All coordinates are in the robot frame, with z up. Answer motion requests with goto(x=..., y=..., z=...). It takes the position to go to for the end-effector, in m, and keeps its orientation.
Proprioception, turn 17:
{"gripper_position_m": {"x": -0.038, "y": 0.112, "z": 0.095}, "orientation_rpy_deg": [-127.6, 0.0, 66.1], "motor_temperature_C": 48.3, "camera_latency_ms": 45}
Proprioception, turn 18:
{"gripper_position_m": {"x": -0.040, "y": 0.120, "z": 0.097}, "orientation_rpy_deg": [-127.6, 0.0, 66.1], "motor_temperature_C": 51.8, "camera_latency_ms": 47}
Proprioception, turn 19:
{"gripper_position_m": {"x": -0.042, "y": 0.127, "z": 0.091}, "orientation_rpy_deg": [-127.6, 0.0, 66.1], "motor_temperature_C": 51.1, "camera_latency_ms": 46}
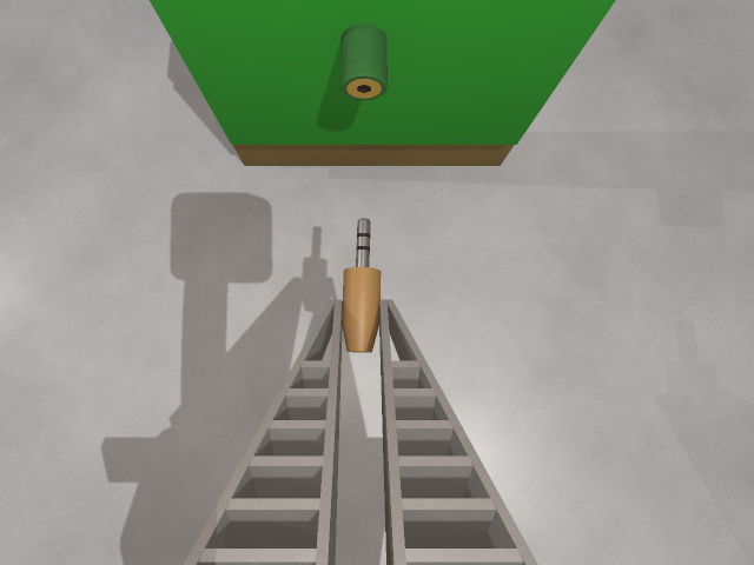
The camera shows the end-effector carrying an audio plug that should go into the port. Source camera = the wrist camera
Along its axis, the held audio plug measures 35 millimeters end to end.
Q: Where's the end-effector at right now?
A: {"x": -0.042, "y": 0.127, "z": 0.091}
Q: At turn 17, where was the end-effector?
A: {"x": -0.038, "y": 0.112, "z": 0.095}
